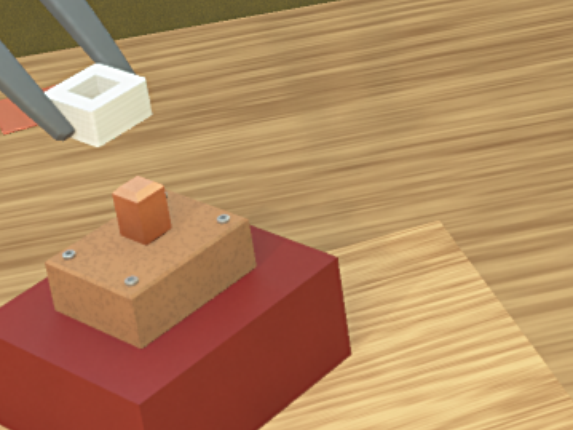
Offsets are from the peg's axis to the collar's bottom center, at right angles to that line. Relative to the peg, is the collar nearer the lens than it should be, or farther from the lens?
Farther
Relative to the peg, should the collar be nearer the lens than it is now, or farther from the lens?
Nearer
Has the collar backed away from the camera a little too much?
Yes
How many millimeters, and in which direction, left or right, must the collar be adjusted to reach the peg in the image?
6.9 mm, right
